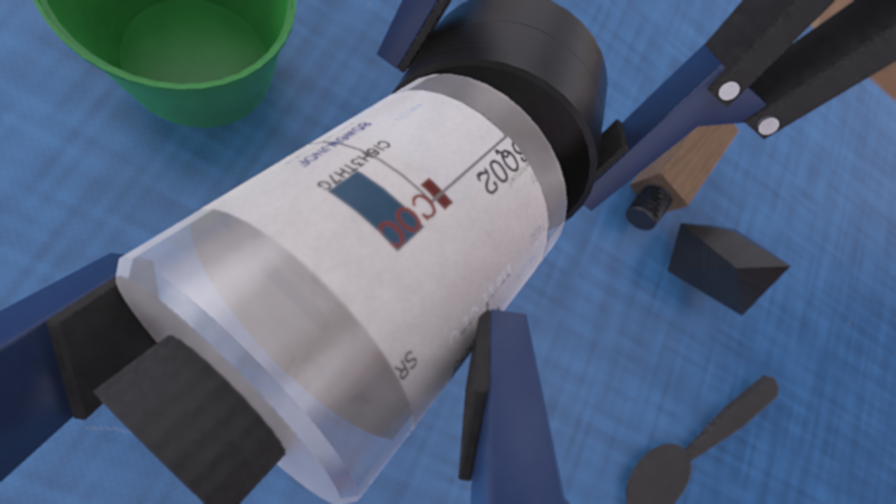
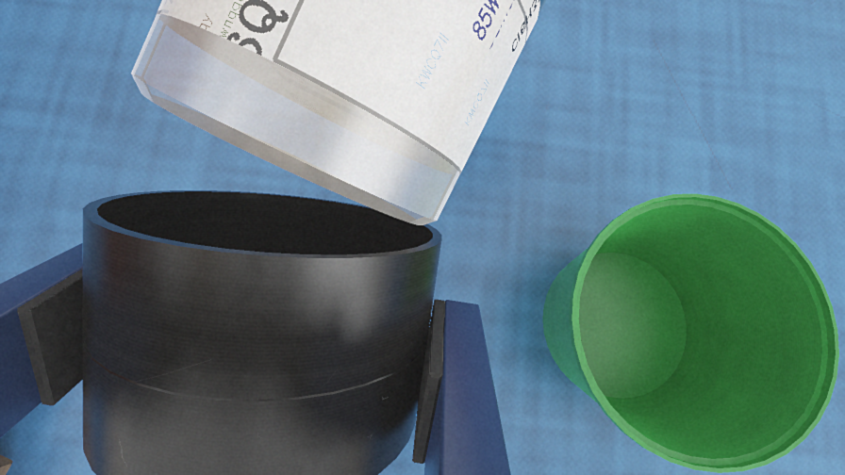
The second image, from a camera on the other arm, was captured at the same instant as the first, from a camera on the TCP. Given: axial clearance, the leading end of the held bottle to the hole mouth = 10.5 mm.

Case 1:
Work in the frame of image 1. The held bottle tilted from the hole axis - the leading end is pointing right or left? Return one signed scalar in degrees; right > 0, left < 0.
19.3
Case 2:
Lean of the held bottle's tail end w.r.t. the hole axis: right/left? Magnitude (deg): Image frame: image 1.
Left, 19.3°
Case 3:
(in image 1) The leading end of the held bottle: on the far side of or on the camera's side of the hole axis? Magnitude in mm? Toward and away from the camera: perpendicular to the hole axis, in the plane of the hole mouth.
Camera's side, 3.7 mm
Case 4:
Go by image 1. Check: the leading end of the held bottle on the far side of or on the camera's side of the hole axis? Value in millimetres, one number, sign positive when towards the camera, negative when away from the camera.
3.7
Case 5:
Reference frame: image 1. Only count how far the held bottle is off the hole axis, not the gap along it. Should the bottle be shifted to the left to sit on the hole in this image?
No
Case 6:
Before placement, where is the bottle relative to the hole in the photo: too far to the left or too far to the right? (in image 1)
It's too far to the left.
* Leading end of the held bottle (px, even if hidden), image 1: [470, 176]
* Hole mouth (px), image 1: [482, 163]
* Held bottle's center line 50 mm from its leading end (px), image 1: [334, 299]
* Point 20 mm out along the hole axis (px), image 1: [463, 212]
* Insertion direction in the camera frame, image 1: [0.28, -0.74, 0.62]
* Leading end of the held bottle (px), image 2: [297, 163]
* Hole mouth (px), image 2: [284, 215]
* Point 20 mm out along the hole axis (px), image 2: [292, 110]
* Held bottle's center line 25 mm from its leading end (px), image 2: [356, 37]
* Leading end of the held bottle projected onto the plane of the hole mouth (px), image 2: [292, 219]
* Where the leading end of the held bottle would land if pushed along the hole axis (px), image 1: [480, 152]
